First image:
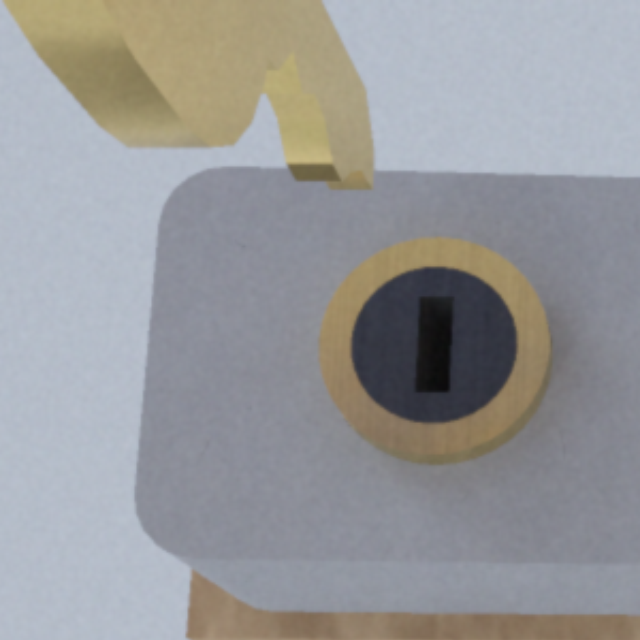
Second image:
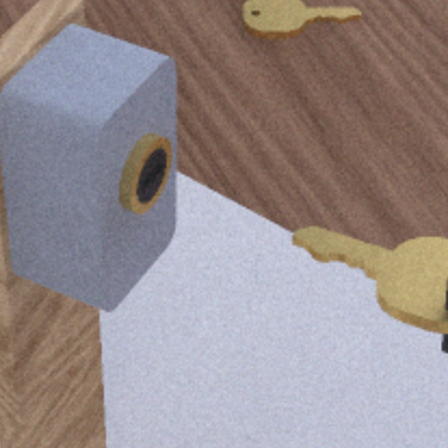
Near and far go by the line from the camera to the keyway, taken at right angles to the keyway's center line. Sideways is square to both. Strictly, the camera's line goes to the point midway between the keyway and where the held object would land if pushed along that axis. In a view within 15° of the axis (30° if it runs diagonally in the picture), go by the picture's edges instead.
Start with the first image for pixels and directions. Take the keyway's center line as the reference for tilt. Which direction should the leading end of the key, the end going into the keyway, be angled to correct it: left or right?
left

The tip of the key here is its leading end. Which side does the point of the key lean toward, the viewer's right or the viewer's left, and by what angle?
The viewer's right, 3°

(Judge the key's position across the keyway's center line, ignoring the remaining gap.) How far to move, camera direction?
1.9 mm away from the camera.

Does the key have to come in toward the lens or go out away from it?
out

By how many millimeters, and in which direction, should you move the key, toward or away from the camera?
1.9 mm away from the camera

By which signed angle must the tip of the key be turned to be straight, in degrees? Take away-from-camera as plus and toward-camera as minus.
+2°

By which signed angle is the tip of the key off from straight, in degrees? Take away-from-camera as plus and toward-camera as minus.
-2°

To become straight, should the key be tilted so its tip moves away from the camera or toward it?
It should be tilted so its tip moves away from the camera.
